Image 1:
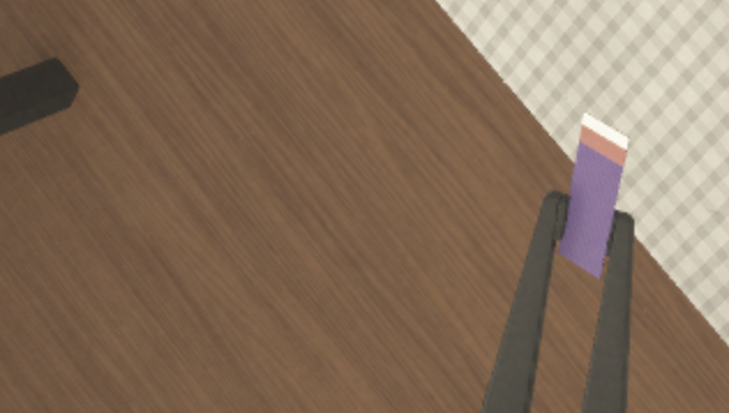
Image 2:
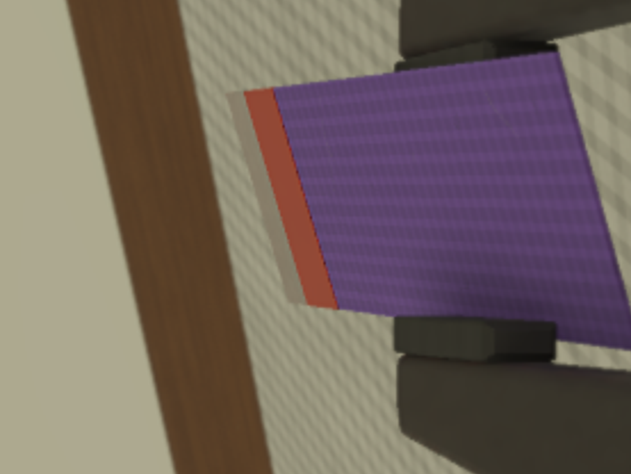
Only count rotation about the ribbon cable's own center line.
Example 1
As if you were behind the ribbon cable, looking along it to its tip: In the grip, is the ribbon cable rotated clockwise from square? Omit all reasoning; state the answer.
No
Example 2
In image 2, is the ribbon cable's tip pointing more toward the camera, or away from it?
Away
